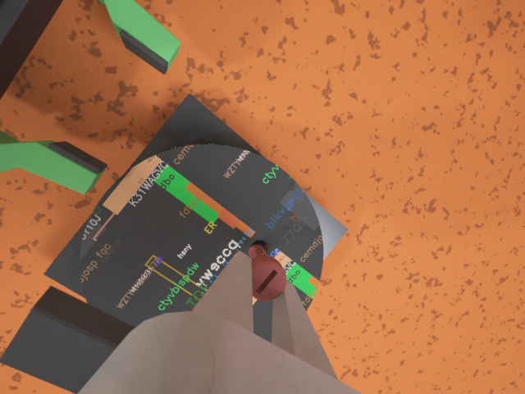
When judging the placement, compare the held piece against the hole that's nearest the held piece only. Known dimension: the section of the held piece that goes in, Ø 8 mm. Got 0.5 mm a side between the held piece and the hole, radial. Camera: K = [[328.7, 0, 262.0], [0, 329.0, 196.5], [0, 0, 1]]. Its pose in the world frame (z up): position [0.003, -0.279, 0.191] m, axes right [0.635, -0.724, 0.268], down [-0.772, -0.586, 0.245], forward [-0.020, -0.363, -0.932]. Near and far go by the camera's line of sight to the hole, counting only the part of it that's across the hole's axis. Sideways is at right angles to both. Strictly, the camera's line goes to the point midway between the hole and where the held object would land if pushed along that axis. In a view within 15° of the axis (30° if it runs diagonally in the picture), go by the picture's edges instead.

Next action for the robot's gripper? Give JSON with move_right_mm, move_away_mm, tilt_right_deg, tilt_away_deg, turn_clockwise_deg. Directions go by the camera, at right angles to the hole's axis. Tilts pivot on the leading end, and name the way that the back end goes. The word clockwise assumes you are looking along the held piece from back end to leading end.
{"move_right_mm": 2.0, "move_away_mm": 3.3, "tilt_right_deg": 3, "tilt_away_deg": 5, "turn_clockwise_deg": 0}
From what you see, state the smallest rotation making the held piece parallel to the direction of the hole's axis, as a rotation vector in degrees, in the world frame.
[6, 0, 0]
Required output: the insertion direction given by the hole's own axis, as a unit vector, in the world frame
[0.00, -0.09, -1.00]
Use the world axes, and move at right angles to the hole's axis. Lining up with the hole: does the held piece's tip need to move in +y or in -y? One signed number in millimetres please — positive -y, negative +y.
+3.7
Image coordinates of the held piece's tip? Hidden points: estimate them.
(256, 252)
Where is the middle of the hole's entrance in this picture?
(259, 249)
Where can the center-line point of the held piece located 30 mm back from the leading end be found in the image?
(264, 276)
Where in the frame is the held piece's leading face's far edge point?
(260, 259)
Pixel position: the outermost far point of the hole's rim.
(263, 256)
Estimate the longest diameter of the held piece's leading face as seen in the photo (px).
16 px
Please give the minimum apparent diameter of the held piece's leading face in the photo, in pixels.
16 px
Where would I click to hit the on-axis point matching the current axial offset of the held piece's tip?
(263, 255)
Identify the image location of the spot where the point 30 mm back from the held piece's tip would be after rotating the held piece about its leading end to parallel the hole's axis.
(271, 280)
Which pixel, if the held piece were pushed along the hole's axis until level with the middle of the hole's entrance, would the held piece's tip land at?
(253, 245)
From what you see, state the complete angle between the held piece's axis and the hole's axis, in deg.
6°
